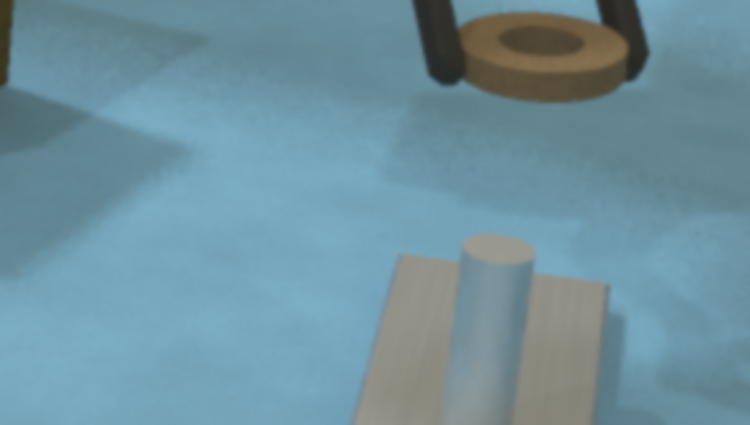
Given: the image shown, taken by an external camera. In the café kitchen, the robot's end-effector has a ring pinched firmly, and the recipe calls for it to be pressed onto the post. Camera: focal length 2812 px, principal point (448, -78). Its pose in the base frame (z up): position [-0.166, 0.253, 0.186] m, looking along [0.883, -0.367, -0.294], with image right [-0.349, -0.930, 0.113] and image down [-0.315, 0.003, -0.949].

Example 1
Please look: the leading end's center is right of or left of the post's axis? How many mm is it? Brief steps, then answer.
Leading end at (538, 71), post at (498, 248)
Gap along the axis ≈ 26.2 mm
Pushed straight on, it lands at (517, 236)
Its miss has a component of 16.7 px right
Scale that way ≈ 6.79 px/mm
Offset = 16.7 / 6.79 = 2.5 mm
=> Right, 2.5 mm

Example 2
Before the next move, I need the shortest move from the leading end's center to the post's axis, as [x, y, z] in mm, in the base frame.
[-3.8, 4.5, 0.0]

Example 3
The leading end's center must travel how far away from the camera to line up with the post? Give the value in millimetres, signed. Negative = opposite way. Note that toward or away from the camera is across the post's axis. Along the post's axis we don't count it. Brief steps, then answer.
Leading end at (538, 71), post at (498, 248)
Gap along the axis ≈ 26.2 mm
Pushed straight on, it lands at (517, 236)
Its miss has a component of 14.4 px away from the camera
Scale that way ≈ 2.71 px/mm
Offset = 14.4 / 2.71 = 5.3 mm
=> -5.3

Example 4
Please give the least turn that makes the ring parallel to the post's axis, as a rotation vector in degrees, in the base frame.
[3, 0, 0]

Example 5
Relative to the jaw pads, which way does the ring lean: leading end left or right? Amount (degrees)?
Right, 3°

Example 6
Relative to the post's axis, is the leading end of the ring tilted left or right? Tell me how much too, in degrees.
Right, 3°

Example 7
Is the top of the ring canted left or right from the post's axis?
Left
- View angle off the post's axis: 66°
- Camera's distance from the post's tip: 41.5 cm
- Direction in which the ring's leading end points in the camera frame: [-0.06, 0.95, 0.31]
